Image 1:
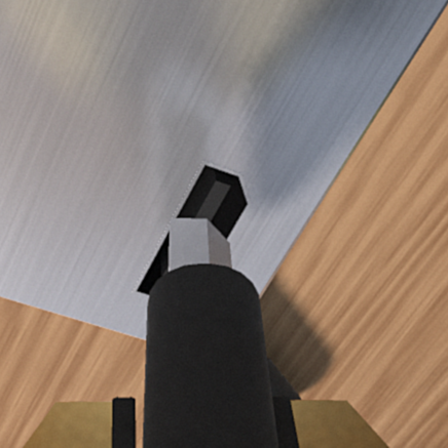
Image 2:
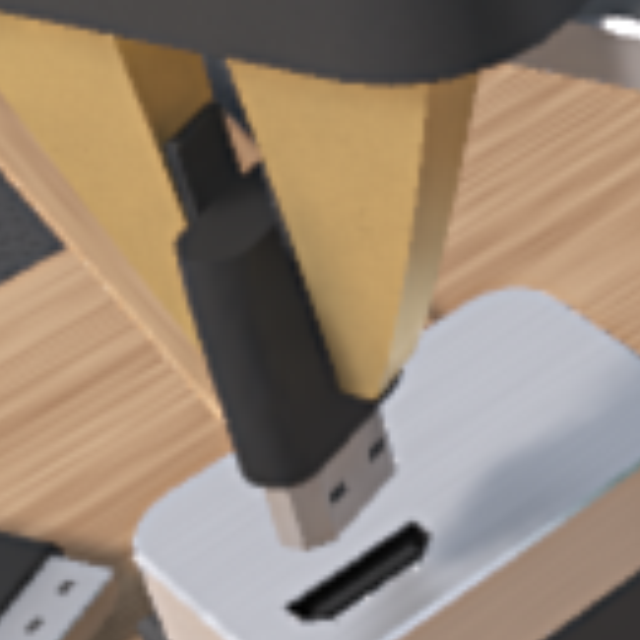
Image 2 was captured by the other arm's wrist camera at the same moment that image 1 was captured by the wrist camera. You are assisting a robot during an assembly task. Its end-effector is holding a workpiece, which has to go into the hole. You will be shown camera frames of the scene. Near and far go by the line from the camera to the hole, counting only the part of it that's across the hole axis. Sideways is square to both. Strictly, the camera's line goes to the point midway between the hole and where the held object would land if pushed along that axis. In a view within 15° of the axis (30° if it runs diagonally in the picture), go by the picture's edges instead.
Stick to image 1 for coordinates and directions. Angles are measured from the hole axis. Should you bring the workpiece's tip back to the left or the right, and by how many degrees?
The left, 2°

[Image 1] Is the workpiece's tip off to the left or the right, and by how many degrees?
The right, 2°

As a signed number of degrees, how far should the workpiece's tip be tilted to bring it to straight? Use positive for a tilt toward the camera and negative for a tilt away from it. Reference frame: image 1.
+4°

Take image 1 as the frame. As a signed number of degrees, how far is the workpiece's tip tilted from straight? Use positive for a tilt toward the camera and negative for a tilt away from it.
-4°

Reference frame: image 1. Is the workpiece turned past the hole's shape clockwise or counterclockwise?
counterclockwise

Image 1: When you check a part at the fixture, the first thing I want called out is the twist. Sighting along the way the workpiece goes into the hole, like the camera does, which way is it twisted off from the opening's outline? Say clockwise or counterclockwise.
counterclockwise

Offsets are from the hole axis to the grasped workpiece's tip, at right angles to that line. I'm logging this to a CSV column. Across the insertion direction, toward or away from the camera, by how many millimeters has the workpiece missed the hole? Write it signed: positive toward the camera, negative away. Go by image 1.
1

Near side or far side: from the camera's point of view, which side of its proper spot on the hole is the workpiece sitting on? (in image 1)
Near side
